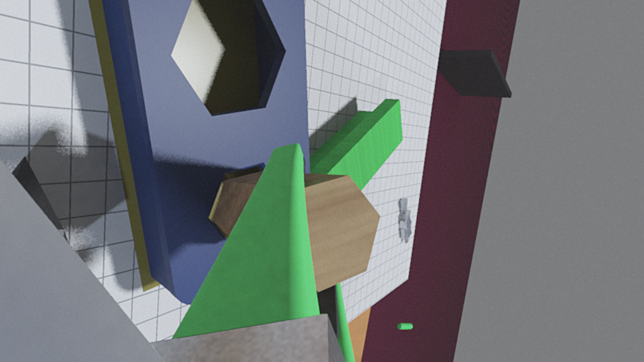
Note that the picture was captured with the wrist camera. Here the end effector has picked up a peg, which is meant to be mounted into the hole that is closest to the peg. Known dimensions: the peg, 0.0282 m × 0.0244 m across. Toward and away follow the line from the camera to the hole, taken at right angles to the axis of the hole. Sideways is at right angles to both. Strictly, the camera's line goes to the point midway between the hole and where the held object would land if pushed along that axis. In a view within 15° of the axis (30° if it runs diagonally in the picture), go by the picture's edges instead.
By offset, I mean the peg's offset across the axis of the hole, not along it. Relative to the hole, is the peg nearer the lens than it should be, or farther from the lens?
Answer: Nearer
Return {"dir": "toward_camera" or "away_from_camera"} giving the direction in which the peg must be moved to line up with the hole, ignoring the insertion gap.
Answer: {"dir": "away_from_camera"}
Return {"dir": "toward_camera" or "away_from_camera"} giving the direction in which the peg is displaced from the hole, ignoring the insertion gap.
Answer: {"dir": "toward_camera"}
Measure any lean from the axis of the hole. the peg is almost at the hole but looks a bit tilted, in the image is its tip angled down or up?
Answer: its tip is angled down.
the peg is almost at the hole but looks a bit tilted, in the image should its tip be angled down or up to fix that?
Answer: its tip should be angled up.
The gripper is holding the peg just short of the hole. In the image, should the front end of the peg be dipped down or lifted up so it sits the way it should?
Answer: up
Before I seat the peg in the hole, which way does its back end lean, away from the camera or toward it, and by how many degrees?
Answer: Toward the camera, by 20 degrees.
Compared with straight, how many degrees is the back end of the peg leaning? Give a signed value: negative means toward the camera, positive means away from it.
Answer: -20°
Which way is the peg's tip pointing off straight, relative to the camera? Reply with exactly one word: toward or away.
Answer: away
